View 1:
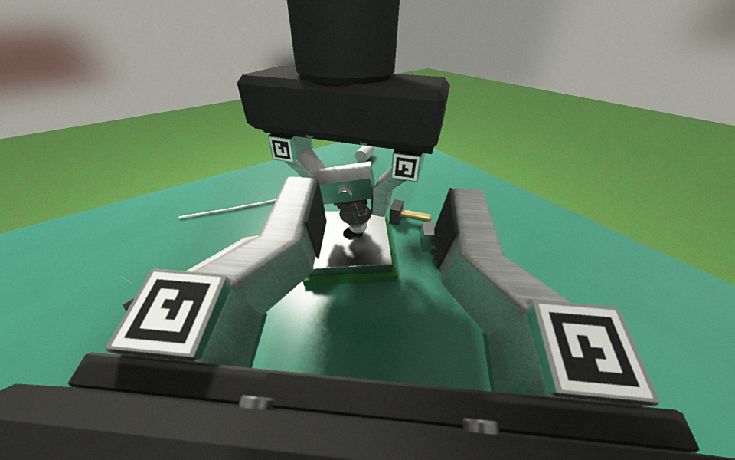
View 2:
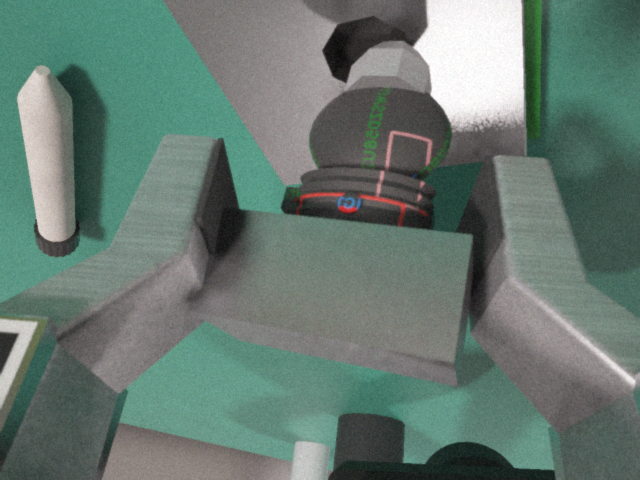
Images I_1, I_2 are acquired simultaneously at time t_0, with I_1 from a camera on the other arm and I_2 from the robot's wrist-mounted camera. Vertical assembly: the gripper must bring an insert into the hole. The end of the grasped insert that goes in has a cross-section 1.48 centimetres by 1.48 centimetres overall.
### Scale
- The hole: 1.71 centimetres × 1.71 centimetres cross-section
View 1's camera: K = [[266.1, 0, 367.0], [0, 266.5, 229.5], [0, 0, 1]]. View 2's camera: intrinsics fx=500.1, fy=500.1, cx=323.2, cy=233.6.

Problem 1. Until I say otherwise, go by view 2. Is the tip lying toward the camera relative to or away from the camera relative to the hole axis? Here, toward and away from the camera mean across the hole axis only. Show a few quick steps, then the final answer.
View 2: tip at [396, 58], hole at [366, 56]
View 1: tip at [360, 229], hole at [352, 233]
Let g be the gap along the axis, d the offset away from view 2's camera, and s the offset to the right in view 2
s ≈ 5.9 mm
In view 2 it looks -0.2 mm out along the axis: 0.63 g + 0.77 d - 0.03 s = -0.2
In view 1 it looks 2.3 mm out along the axis: 0.76 g - 0.61 d - 0.23 s = 2.3
Solving: g = 2.9 mm, d = -2.4 mm
=> toward
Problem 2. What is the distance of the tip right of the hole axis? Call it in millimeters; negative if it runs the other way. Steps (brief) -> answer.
Tip at [396, 58], hole at [366, 56]
Gap along the axis ≈ 2.9 mm
Pushed straight in, it lands at [397, 48]
Its miss has a component of 29.7 px right
Scale that way ≈ 5.01 px/mm
Offset = 29.7 / 5.01 = 5.9 mm
=> 5.9
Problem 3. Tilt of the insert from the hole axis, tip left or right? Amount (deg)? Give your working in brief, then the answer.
Tip at [396, 58]
50 mm back along its center line: [337, 301]
If it were straight, that would be at [381, 291]
The difference has a component of 42.2 px left
At about 6.64 px/mm, that's 42.2 / 6.64 = 6.4 mm
Its rear end leans asin(6.4 / 50) = 7° that way, so its tip points right
=> right, 7°
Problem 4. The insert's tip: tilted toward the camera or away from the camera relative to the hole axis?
toward
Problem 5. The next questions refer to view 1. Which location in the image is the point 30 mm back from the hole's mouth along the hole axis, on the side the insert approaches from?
[350, 203]
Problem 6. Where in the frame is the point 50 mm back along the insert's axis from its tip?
[345, 182]
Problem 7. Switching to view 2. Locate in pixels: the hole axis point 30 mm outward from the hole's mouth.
[353, 172]
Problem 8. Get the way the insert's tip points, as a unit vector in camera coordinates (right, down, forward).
[0.24, -0.90, 0.36]
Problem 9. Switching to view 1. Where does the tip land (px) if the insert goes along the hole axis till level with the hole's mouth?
[360, 232]
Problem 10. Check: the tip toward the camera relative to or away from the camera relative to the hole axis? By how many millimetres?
away, 0.2 mm
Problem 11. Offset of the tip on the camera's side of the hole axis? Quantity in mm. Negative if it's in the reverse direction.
-0.2
